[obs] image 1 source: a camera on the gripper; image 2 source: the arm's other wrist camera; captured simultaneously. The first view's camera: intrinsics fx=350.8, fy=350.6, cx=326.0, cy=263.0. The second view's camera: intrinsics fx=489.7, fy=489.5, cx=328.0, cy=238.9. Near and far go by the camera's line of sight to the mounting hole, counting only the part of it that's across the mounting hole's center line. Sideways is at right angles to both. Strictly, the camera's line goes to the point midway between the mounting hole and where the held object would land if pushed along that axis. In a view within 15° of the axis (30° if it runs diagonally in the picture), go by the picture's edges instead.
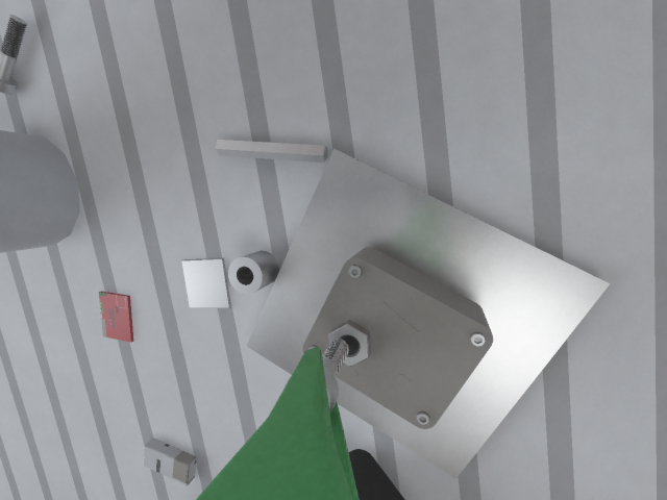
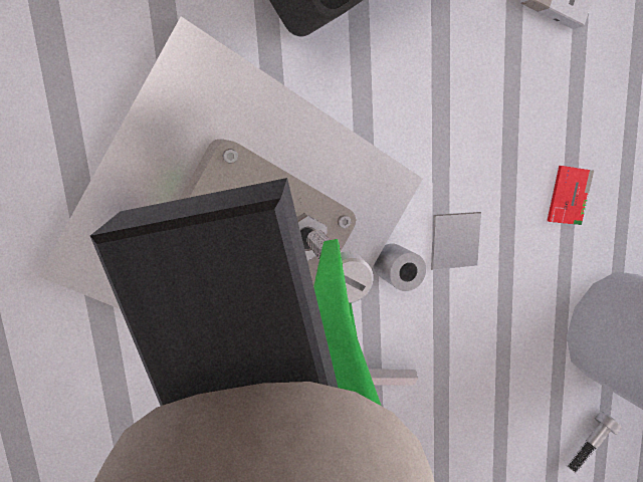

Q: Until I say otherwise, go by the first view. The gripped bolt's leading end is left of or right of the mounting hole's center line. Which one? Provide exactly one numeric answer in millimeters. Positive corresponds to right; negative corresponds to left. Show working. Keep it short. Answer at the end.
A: Leading end at [339, 348], mounting hole at [348, 346]
Gap along the axis ≈ 2.0 mm
Pushed straight in, it lands at [341, 346]
Its miss has a component of 6.4 px left
Scale that way ≈ 2.5 px/mm
Offset = 6.4 / 2.5 = 2.6 mm
Final answer: -2.6
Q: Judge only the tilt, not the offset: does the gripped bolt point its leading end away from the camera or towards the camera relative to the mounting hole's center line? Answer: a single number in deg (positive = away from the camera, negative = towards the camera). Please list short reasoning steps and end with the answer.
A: If it were straight, the gripped bolt would be seen about 29° from end-on
It's seen about 23° from end-on
Its rear end leans 29 - 23 = 6° towards the camera, so its leading end points away from the camera
Final answer: 6
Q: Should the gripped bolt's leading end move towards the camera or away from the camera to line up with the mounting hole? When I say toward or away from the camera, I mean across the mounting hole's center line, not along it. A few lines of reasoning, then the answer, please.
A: The first view: leading end at [339, 348], mounting hole at [348, 346]
The second view: leading end at [316, 239], mounting hole at [307, 238]
Let g be the gap along the axis, d the offset away from the first view's camera, and s the offset to the right in the first view
s ≈ -2.5 mm
In the first view it looks 2.5 mm out along the axis: 0.47 g + 0.88 d + 0.02 s = 2.5
In the second view it looks -2.1 mm across the axis (down is positive): -0.99 d + 0.12 s = -2.1
Solving: g = 2.0 mm, d = 1.8 mm
Final answer: towards
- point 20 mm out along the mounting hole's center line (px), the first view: [335, 369]
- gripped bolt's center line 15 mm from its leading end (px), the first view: [330, 361]
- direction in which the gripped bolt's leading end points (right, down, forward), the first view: [0.25, -0.10, 0.96]
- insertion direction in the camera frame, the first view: [0.29, -0.19, 0.94]
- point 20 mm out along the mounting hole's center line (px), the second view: [323, 251]
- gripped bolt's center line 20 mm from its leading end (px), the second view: [330, 256]
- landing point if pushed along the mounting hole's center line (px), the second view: [314, 237]
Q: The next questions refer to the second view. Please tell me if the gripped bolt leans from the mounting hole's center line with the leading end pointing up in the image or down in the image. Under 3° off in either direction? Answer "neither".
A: up
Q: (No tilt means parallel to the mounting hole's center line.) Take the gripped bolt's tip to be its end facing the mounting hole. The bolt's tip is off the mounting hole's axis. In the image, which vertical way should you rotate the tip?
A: Down
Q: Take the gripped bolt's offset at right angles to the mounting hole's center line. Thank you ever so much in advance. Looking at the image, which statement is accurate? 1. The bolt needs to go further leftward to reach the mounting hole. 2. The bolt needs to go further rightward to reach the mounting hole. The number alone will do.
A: 1
